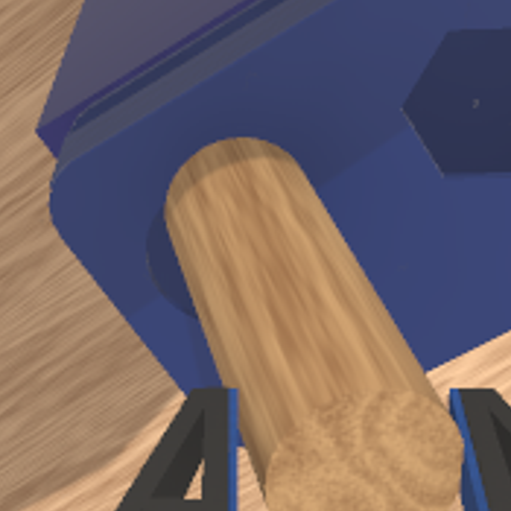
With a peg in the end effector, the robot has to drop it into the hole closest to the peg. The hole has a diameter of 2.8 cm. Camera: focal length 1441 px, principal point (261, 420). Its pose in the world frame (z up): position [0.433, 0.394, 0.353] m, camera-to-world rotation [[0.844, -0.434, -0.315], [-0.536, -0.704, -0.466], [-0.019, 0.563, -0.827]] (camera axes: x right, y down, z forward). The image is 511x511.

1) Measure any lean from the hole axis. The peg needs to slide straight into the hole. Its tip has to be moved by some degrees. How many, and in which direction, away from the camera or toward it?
4 degrees, toward the camera.
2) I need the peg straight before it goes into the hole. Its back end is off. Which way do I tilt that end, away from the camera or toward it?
Away from the camera.
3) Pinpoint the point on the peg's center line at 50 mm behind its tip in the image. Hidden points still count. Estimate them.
(306, 351)
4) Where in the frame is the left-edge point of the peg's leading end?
(165, 208)
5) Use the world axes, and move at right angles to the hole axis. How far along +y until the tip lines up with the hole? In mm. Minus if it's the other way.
-7.8
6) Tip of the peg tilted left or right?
Left
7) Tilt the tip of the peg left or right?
Right
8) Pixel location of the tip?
(238, 208)
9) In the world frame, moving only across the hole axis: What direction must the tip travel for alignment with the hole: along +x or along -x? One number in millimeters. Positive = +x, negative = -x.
-7.4
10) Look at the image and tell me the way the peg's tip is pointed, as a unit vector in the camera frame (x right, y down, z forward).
[-0.20, -0.51, 0.84]
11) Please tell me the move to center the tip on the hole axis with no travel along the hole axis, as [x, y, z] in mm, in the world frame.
[-7.4, -7.8, 0.0]
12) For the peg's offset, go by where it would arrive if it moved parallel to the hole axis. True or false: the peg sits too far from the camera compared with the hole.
False
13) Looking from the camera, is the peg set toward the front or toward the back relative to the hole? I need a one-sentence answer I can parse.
It is set toward the front.
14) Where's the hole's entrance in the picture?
(227, 254)
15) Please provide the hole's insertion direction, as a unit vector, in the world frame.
[0.00, 0.00, -1.00]
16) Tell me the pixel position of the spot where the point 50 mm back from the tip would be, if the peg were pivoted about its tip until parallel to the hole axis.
(226, 370)
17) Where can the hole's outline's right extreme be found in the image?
(308, 261)
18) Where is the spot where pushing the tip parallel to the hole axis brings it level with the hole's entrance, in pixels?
(238, 198)
